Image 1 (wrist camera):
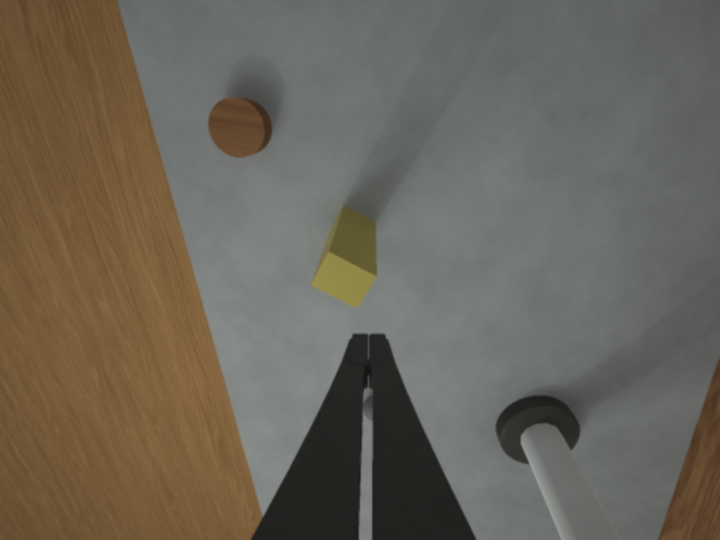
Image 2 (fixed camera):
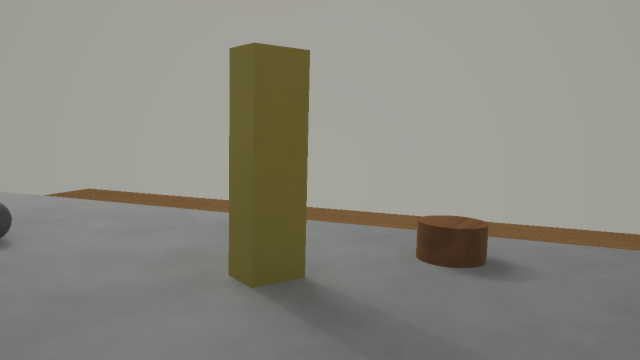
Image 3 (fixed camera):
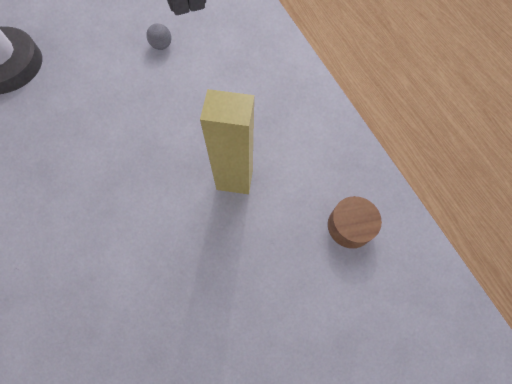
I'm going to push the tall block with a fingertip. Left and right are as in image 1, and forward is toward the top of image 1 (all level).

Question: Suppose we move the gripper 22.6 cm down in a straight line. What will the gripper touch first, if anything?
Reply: The tall block
